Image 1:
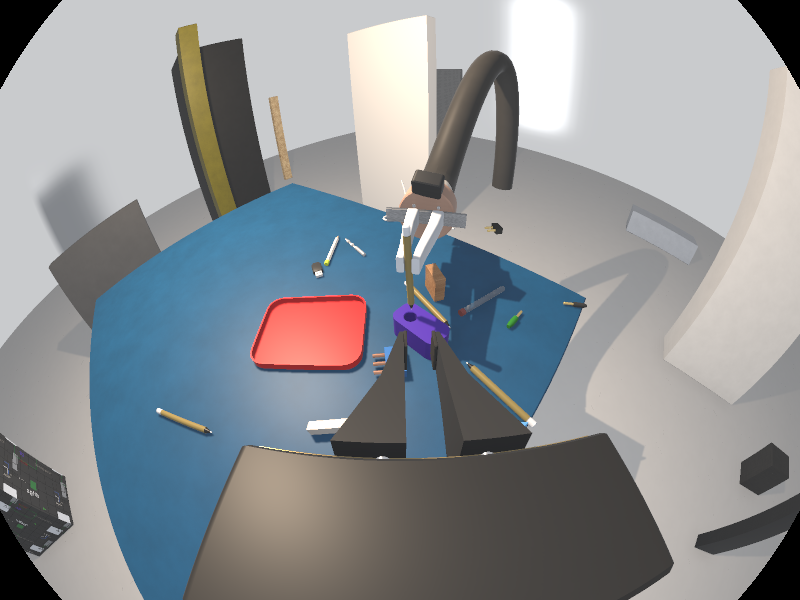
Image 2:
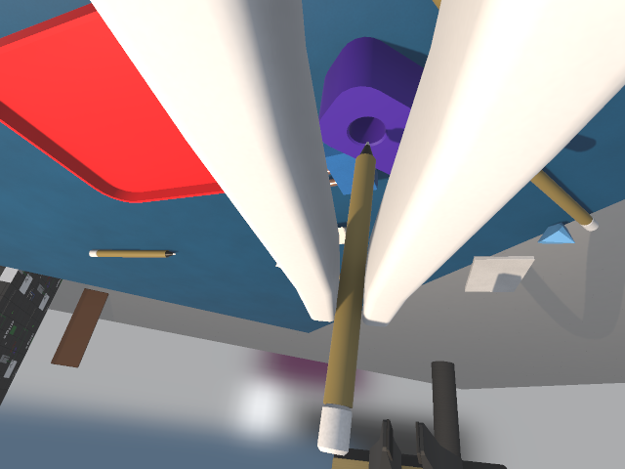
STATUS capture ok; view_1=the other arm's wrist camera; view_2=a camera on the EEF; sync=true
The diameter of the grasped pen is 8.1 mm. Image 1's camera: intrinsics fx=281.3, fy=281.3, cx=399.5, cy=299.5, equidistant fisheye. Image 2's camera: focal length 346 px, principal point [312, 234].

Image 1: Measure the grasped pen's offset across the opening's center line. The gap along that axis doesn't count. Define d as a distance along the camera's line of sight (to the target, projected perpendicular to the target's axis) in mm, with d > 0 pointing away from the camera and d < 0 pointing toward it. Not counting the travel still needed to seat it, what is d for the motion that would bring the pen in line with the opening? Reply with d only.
-3.2
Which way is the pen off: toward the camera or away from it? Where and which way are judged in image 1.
Away from the camera, 3.2 mm.
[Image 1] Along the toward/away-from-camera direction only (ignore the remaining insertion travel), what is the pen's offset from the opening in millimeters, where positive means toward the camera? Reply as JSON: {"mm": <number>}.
{"mm": -3.2}
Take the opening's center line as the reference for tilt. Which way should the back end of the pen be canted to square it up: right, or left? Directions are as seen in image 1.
It should be canted right.
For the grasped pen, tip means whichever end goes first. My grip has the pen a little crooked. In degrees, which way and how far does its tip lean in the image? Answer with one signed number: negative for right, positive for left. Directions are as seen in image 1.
-2°
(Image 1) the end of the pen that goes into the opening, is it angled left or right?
right
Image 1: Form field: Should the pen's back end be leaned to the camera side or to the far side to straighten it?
The back end should be leaned 2° to the camera side.
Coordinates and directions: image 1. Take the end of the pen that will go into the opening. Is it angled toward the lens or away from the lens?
Toward the lens
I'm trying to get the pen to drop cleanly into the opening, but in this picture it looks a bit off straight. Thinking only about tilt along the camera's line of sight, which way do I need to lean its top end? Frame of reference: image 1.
Toward the camera
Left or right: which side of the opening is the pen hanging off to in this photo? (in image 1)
right
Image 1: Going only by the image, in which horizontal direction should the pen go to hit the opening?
Leftward
